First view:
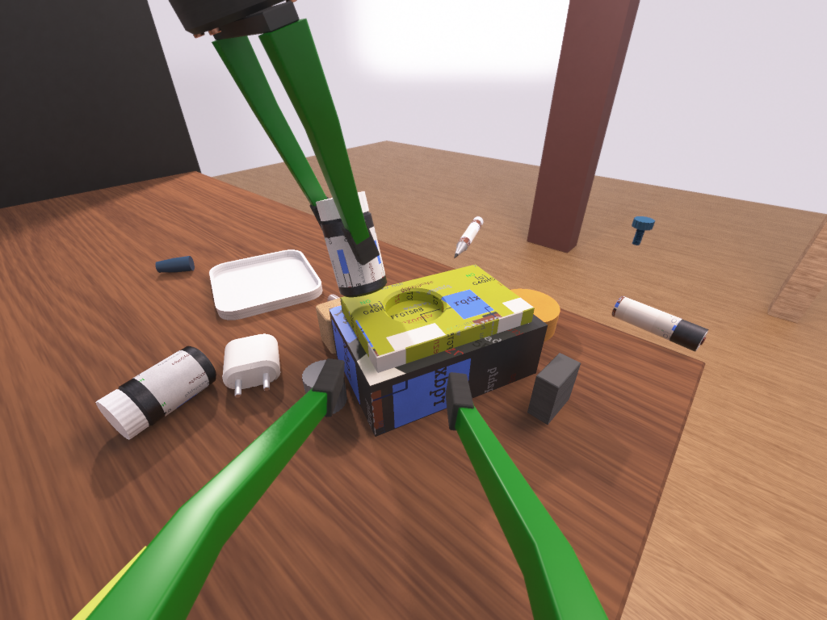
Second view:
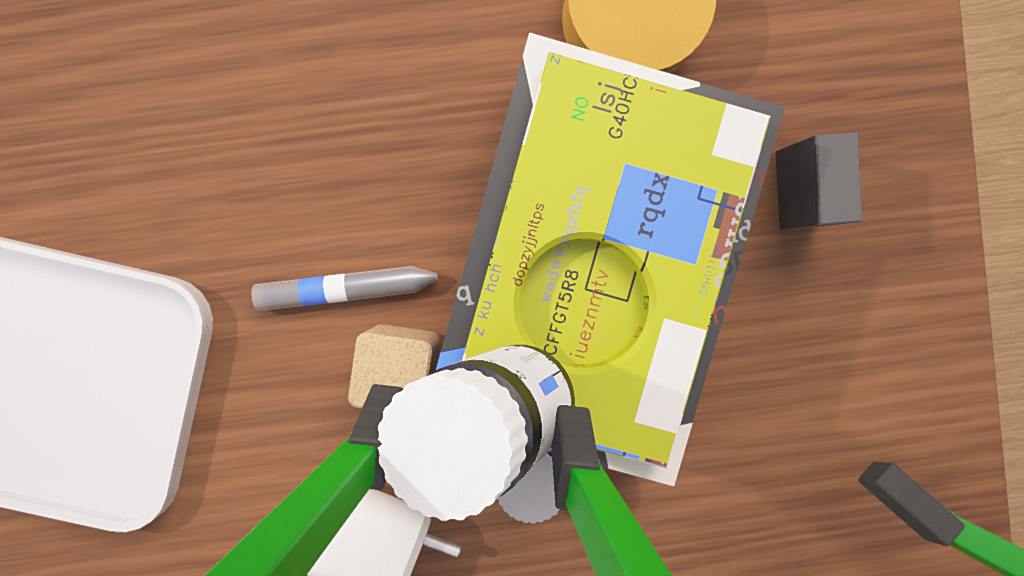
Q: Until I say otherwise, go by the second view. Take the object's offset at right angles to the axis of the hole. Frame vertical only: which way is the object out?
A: Toward the bottom
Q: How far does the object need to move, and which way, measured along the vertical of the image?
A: 27.8 mm toward the top
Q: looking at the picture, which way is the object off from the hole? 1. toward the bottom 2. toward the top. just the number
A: 1
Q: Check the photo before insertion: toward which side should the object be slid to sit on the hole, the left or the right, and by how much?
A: The right, 20.7 mm
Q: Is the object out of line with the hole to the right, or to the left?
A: left
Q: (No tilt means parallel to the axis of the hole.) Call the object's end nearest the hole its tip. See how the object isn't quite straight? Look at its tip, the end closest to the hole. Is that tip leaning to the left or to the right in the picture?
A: Right
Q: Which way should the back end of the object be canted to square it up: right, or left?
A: It should be canted right.
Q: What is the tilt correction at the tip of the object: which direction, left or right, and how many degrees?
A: Left, 18°
